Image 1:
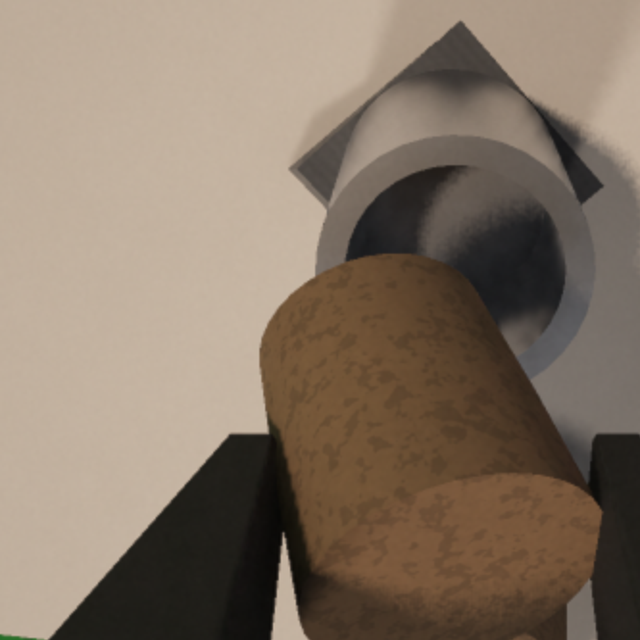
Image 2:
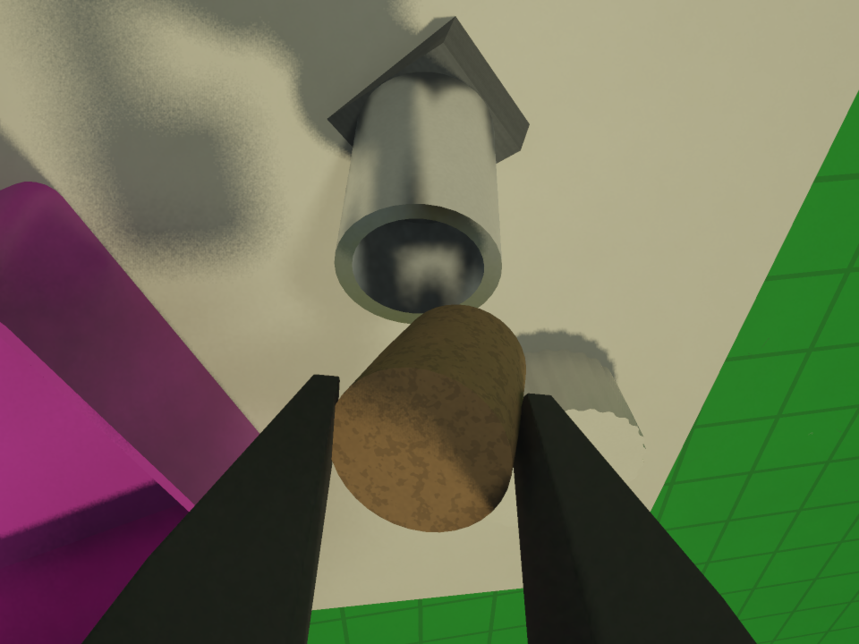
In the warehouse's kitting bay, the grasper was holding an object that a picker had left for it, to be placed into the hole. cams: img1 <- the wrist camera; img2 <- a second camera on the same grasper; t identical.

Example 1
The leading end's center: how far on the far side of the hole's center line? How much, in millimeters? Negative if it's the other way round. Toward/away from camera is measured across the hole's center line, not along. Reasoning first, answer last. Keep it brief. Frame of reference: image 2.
Image 2: leading end at (461, 365), hole at (418, 269)
Image 1: leading end at (373, 342), hole at (455, 273)
Let g be the gap along the axis, d the offset away from image 2's camera, and s the offset to the right in image 2
s ≈ 8.1 mm
In image 2 it looks 15.7 mm out along the axis: 0.7 g + 0.71 d - 0.03 s = 15.7
In image 1 it looks 6.2 mm out along the axis: 0.32 g - 0.95 d + 0.05 s = 6.2
Solving: g = 21.6 mm, d = 1.2 mm
Answer: +1.2
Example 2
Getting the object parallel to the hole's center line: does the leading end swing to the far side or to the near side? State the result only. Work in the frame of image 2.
near side
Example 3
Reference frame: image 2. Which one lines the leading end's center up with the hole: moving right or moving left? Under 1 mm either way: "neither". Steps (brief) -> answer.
Leading end at (461, 365), hole at (418, 269)
Gap along the axis ≈ 21.6 mm
Pushed straight in, it lands at (460, 274)
Its miss has a component of 42.9 px right
Scale that way ≈ 5.3 px/mm
Offset = 42.9 / 5.3 = 8.1 mm
Answer: left
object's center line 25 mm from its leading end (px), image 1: (447, 552)
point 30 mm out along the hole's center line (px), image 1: (460, 380)
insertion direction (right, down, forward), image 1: [0.00, -0.35, 0.93]
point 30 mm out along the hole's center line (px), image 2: (411, 400)
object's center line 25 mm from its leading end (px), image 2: (422, 443)
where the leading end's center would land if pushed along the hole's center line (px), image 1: (382, 270)
